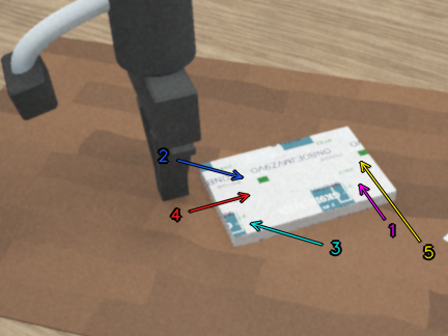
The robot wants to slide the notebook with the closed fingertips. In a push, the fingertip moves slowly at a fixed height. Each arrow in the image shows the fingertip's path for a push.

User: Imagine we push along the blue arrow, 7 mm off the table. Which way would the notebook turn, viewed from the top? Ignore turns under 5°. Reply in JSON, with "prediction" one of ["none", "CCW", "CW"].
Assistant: {"prediction": "CCW"}
